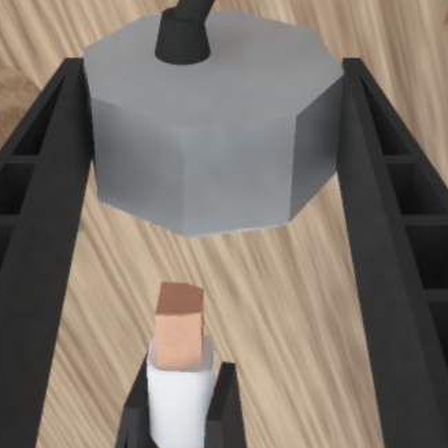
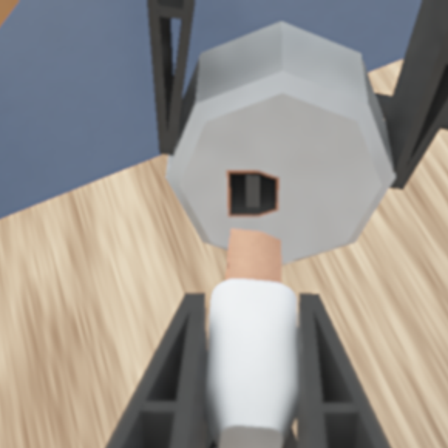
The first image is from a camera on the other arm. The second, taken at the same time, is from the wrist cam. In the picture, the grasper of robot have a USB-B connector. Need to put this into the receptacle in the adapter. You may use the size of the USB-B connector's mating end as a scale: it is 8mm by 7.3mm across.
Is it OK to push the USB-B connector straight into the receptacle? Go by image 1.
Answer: No. Turn the USB-B connector 6 degrees anticlockwise, as seen from its back end. Shift the USB-B connector 1.0 mm to the right and 5.6 mm away from the viewer. Then slide it straight in.
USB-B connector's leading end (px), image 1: (180, 298)
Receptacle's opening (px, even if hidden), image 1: (184, 162)
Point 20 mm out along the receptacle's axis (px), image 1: (185, 262)
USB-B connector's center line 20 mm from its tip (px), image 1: (181, 383)
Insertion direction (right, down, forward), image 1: [0.01, -0.86, -0.51]
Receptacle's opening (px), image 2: (253, 194)
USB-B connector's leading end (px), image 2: (253, 252)
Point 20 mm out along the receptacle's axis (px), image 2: (251, 271)
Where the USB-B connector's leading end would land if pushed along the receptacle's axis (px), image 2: (254, 164)
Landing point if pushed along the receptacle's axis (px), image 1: (178, 183)
